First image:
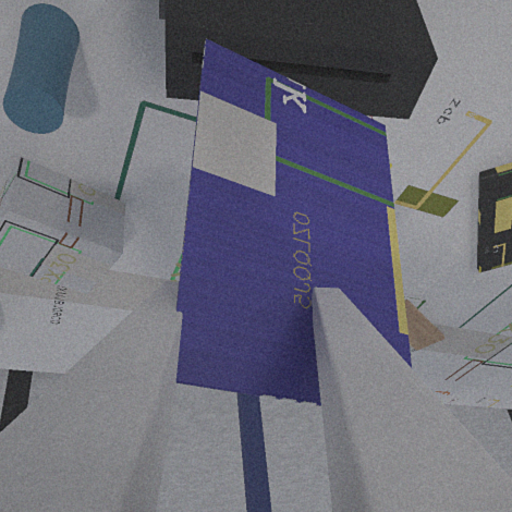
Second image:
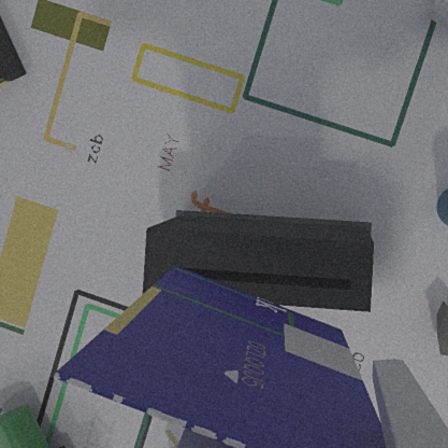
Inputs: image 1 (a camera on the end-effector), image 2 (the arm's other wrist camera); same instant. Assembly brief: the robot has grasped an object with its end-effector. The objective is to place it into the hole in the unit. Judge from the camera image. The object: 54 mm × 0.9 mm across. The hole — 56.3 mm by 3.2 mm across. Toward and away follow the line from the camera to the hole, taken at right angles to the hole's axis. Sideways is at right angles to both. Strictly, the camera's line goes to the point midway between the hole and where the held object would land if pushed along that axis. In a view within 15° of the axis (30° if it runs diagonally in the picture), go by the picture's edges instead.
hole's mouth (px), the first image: (295, 68)
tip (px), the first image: (303, 86)
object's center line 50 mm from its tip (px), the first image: (305, 245)
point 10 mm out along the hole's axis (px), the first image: (299, 93)
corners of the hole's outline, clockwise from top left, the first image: (192, 51), (391, 74), (387, 83), (191, 62)
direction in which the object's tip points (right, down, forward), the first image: [-0.01, -0.89, 0.45]
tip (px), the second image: (258, 298)
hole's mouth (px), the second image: (263, 278)
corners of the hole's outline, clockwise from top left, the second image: (179, 267), (350, 279), (350, 289), (178, 277)
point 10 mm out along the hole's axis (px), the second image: (259, 286)
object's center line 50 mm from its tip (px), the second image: (249, 355)
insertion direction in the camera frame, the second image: [0.07, 0.03, 1.00]
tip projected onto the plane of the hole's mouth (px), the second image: (263, 289)
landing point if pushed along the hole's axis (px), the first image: (297, 57)
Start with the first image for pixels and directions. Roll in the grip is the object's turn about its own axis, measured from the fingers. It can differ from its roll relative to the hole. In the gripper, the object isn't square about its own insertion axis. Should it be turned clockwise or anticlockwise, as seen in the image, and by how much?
anticlockwise, 24°
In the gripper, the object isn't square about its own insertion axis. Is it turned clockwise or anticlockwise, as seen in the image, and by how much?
clockwise, 24°
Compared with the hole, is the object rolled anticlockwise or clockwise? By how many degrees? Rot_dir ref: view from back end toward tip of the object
clockwise, 18°
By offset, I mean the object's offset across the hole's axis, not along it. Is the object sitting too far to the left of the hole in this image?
No
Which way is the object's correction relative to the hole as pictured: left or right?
Left
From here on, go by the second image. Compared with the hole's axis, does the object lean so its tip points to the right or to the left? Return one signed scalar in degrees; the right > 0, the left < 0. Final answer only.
-4
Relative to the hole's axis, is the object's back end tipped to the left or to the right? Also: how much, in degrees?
right, 4°
